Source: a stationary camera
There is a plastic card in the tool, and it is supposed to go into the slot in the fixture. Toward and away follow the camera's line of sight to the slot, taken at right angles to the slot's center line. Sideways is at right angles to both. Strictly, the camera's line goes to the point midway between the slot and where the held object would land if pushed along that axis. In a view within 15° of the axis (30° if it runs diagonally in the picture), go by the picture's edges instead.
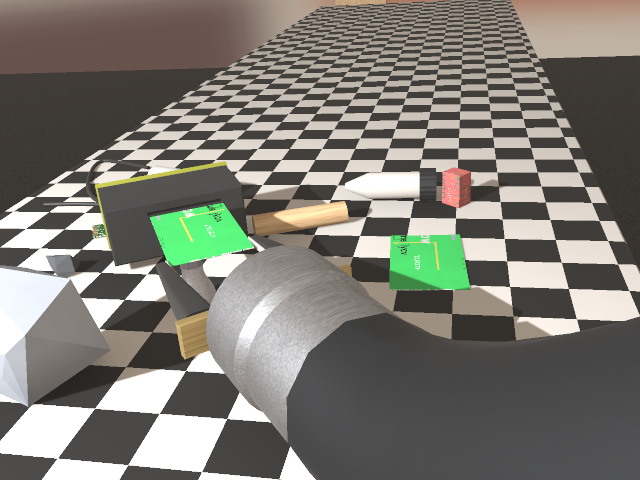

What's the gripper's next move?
It's lined up and straight, so push it straight in.
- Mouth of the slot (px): (185, 207)
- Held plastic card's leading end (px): (187, 210)
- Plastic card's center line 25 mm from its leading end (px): (193, 222)
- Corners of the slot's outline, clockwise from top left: (147, 213), (221, 198), (222, 201), (147, 216)
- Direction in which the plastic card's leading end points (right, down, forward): [-0.36, -0.38, 0.85]
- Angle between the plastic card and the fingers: 9°
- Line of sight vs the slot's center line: 22°
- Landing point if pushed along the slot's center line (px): (185, 207)
